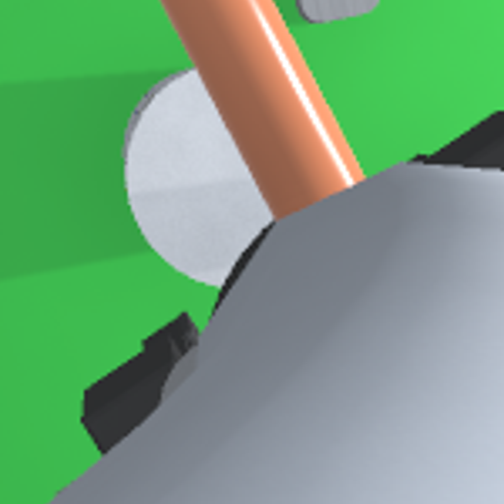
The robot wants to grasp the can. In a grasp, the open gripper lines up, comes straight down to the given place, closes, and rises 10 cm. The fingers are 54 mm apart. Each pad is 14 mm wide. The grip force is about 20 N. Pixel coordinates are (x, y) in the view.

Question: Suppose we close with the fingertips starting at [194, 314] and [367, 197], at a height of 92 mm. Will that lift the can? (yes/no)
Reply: no
